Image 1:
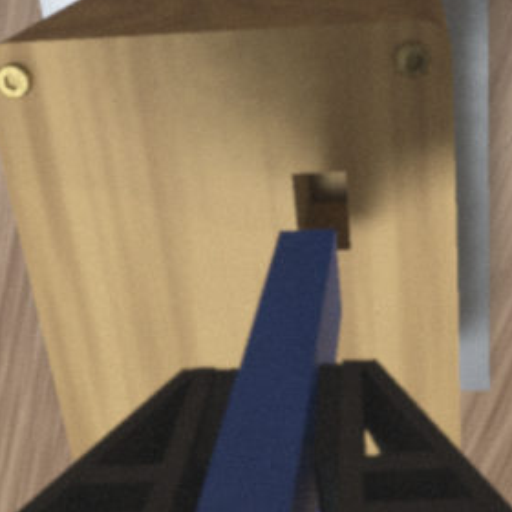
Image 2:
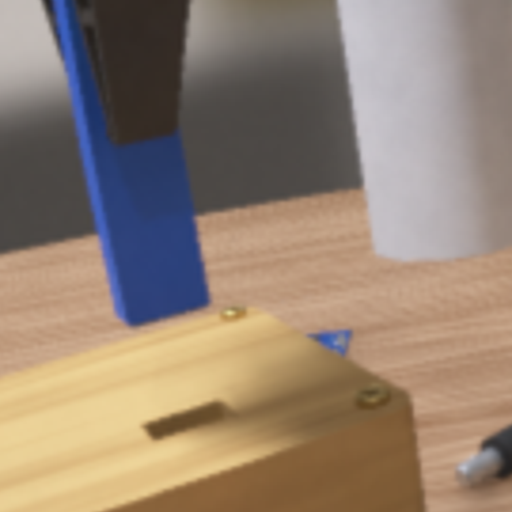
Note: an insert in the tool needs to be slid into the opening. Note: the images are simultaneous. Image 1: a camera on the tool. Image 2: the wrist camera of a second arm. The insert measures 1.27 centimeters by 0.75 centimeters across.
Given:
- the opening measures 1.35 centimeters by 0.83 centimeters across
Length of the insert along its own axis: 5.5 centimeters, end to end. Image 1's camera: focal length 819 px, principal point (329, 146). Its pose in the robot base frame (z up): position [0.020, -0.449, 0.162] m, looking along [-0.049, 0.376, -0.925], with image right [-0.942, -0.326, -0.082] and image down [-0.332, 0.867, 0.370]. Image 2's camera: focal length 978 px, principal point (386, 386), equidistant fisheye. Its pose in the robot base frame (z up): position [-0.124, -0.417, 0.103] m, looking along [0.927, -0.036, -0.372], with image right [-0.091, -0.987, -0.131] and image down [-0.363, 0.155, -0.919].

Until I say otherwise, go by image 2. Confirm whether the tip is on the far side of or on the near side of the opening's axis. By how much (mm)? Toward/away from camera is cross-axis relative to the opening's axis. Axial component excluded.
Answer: 0.2 mm to the near side
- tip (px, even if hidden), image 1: (312, 268)
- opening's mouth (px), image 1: (321, 212)
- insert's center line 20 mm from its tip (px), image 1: (294, 358)
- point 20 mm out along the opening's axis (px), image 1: (308, 279)
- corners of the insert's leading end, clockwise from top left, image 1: (286, 233), (330, 231), (336, 303), (294, 304)
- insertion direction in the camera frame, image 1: [0.08, -0.37, 0.93]
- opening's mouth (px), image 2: (188, 419)
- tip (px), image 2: (164, 314)
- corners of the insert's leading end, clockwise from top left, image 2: (123, 320), (193, 300), (205, 308), (133, 328)
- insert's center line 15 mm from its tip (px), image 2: (143, 214)
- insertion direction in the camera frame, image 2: [0.13, 0.92, 0.37]
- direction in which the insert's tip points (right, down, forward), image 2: [0.13, 0.92, 0.37]
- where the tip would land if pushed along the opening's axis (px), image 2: (187, 420)
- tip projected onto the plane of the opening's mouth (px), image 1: (323, 213)
